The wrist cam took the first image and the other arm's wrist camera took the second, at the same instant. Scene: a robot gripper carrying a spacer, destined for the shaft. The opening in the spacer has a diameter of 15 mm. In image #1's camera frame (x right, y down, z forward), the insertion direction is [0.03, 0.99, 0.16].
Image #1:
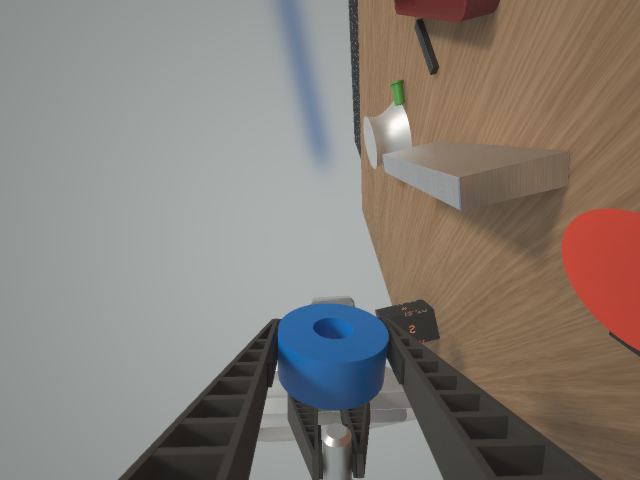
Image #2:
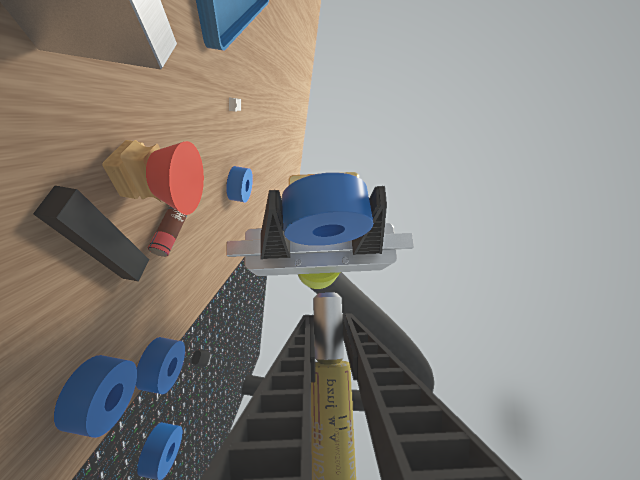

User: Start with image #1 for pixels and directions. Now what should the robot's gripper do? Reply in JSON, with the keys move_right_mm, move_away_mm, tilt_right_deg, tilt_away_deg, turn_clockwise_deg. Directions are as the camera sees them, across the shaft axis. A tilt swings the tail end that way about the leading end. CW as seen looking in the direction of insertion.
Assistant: {"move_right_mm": 1.8, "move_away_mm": 1.5, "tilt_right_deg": -4, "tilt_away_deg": 5, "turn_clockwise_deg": 0}
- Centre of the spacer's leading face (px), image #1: (330, 369)
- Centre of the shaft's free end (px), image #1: (336, 430)
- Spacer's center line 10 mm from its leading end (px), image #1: (331, 346)
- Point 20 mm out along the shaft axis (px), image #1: (335, 386)
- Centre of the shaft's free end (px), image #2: (327, 293)
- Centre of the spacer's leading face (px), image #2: (328, 230)
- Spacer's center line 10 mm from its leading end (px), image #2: (326, 211)
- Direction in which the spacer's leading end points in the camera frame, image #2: [0.10, 0.94, -0.33]
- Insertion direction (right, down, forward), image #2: [0.03, 0.97, -0.25]
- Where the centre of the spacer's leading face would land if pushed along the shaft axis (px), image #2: (331, 293)
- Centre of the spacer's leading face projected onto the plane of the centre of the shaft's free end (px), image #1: (332, 433)
